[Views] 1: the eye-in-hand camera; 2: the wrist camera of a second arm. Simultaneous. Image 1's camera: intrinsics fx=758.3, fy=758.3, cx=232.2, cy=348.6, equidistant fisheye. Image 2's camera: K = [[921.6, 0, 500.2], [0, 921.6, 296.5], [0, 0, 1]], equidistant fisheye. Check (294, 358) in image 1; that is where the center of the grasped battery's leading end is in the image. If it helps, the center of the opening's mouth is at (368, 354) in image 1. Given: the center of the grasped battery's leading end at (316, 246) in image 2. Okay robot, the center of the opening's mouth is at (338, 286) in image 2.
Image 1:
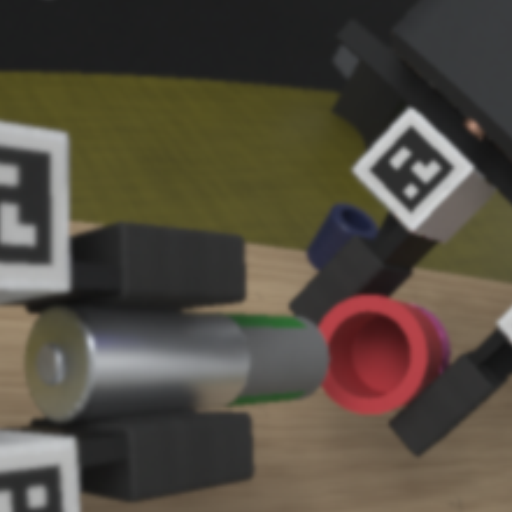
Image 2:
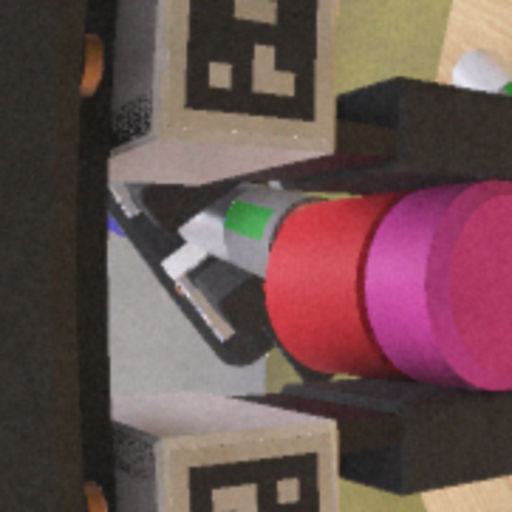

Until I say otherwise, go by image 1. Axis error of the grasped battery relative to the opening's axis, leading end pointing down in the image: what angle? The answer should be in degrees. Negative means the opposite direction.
1

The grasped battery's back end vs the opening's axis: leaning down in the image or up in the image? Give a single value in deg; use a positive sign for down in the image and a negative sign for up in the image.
-1

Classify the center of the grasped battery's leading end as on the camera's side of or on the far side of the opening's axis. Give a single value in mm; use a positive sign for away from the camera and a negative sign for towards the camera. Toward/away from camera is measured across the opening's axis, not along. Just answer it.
9.1

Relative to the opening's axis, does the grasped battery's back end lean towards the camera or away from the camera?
Away

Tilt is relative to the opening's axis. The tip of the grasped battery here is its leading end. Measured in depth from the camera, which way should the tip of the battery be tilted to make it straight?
Away from the camera

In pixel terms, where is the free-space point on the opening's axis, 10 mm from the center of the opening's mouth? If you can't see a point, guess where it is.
(353, 355)

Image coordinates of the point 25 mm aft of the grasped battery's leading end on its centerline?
(194, 360)

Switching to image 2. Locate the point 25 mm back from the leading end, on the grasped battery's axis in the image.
(255, 227)

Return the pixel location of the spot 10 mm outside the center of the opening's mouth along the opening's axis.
(294, 287)

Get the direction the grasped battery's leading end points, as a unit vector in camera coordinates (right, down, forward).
[0.58, 0.18, -0.79]

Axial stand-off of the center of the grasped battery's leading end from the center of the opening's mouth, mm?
14.5 mm

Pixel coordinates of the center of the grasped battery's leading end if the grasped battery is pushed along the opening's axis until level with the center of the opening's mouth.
(380, 242)

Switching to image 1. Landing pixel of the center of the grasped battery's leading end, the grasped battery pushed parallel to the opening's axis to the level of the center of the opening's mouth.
(321, 356)
